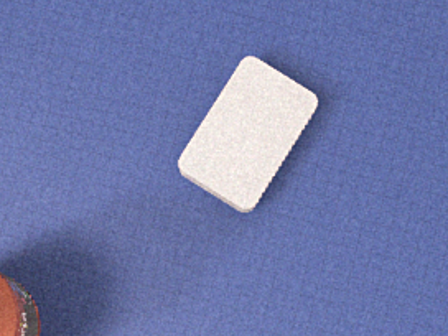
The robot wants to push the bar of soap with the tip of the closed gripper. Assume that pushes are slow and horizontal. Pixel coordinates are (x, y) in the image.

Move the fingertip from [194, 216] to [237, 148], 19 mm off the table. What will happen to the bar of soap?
It slides along with almost no turn.
